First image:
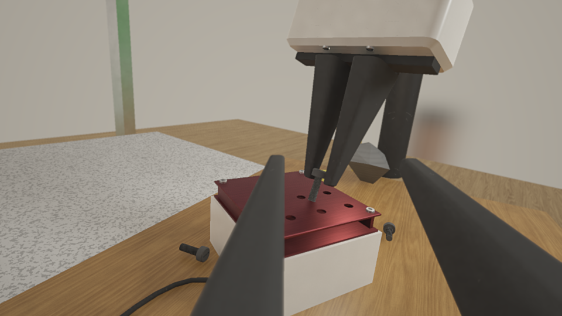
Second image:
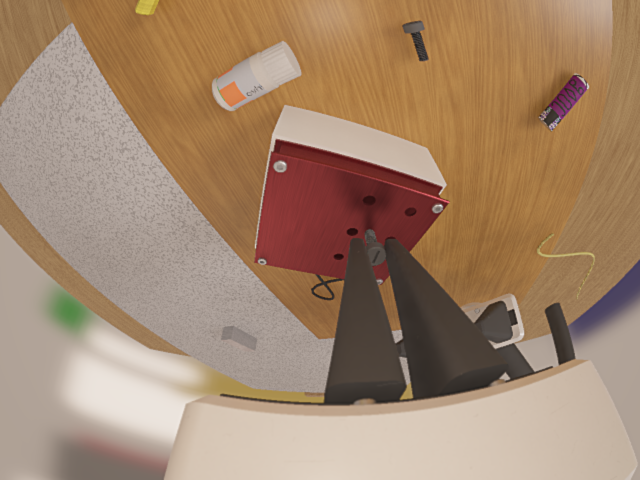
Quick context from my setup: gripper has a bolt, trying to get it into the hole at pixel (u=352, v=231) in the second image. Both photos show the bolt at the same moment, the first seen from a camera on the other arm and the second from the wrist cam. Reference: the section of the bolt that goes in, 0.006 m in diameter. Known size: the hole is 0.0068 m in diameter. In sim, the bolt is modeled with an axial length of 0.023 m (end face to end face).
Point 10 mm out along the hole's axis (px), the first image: (302, 184)
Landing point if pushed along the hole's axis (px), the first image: (311, 201)
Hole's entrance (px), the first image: (301, 197)
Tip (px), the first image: (311, 200)
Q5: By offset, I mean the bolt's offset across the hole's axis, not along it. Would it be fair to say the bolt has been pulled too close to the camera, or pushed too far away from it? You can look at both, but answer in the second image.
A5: pushed
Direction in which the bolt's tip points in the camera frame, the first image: [-0.30, 0.95, 0.06]
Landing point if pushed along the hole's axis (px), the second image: (369, 232)
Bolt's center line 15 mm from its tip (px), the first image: (317, 180)
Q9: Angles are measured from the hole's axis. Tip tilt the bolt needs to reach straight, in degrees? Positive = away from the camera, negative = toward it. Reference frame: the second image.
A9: -17°
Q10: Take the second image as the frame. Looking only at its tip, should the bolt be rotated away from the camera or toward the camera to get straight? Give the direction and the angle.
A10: Toward the camera, 17°
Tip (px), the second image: (369, 233)
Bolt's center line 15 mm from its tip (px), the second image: (373, 248)
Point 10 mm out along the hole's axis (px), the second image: (353, 245)
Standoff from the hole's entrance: 1.0 mm
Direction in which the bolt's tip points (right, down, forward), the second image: [0.02, -0.53, 0.85]
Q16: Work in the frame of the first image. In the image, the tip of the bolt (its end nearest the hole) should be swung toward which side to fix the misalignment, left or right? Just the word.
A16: right
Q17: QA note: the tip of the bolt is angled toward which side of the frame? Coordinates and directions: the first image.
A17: Left
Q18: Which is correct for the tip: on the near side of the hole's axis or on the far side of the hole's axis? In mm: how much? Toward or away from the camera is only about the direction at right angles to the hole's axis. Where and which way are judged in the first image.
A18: 5.9 mm to the near side
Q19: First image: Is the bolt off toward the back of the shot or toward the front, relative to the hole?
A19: Toward the front
